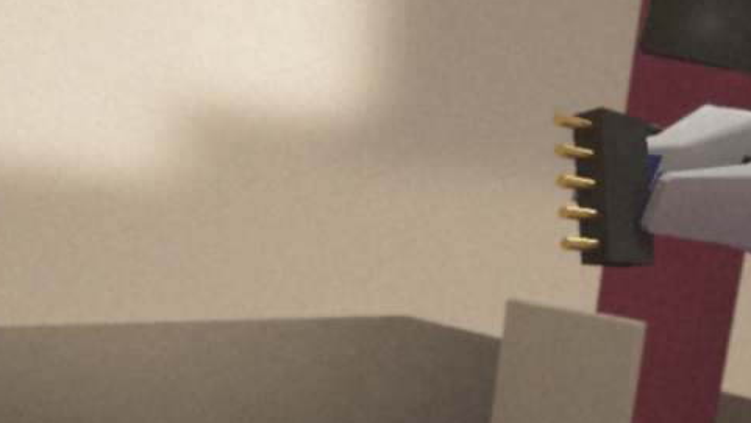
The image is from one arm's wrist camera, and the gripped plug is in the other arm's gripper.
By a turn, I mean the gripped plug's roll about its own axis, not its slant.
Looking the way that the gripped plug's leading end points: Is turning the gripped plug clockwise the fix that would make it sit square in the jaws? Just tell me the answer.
No
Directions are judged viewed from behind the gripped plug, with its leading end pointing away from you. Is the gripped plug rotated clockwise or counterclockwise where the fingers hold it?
Clockwise
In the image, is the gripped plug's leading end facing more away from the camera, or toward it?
Toward
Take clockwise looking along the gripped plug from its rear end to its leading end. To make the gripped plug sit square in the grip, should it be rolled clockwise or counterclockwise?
Counterclockwise
